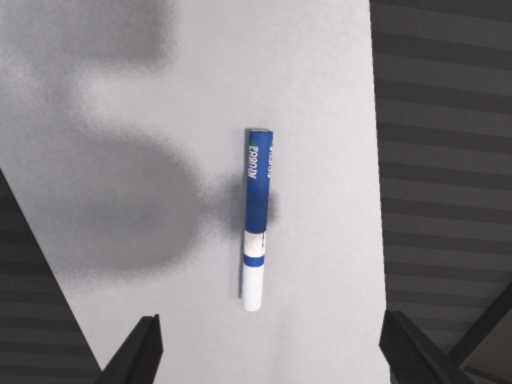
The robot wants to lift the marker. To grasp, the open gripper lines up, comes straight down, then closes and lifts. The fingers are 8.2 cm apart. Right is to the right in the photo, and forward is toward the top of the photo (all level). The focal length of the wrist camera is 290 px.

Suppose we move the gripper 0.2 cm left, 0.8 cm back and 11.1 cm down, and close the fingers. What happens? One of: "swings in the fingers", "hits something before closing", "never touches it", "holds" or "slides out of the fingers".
holds

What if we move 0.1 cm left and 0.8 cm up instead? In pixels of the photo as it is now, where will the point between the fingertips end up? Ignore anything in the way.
[273, 347]

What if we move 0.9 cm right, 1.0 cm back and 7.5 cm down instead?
[276, 249]

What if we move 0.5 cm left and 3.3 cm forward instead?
[260, 252]

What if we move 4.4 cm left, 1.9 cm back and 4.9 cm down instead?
[183, 290]

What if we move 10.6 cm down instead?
[259, 215]

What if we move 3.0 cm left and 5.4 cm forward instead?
[178, 192]
